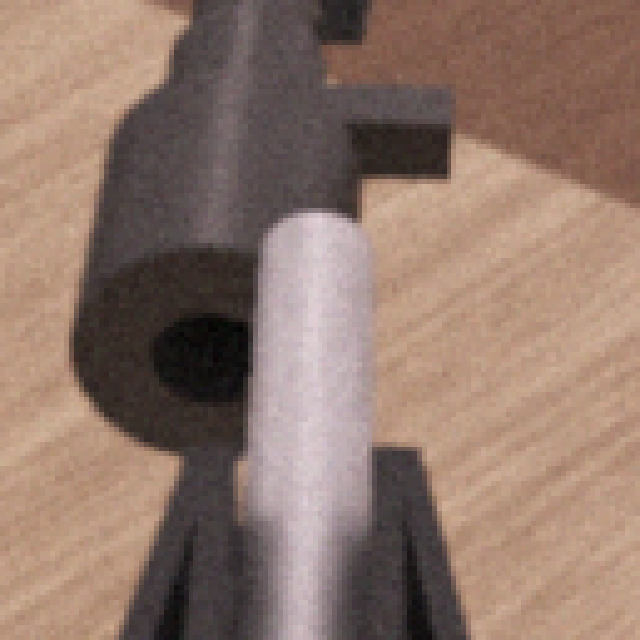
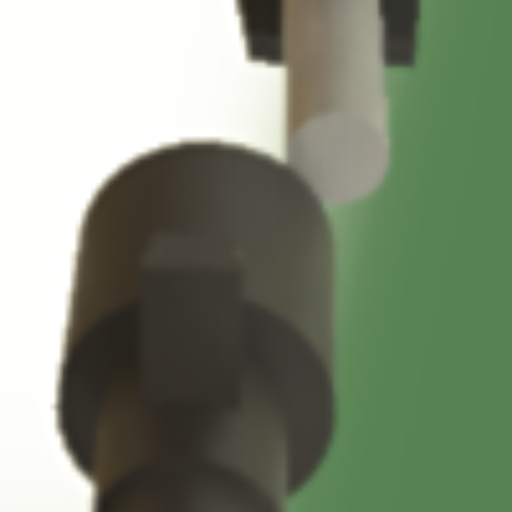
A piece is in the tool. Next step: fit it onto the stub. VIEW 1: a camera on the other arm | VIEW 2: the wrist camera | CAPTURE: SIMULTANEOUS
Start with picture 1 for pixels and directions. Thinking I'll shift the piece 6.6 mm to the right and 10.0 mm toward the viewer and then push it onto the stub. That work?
Yes. It's already straight, so go ahead.
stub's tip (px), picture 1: (317, 258)
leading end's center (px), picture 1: (210, 359)
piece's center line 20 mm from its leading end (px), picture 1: (232, 187)
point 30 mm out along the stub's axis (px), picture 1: (327, 8)
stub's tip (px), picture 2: (337, 159)
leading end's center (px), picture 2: (204, 252)
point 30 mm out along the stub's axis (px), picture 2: (345, 400)
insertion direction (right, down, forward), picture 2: [0.02, -0.64, 0.77]
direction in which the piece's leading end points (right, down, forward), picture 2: [0.03, -0.62, 0.78]
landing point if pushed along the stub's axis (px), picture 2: (205, 244)
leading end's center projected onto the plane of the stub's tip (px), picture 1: (209, 369)

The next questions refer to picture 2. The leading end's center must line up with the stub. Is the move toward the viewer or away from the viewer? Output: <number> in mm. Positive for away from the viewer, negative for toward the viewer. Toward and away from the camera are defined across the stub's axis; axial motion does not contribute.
-7.2
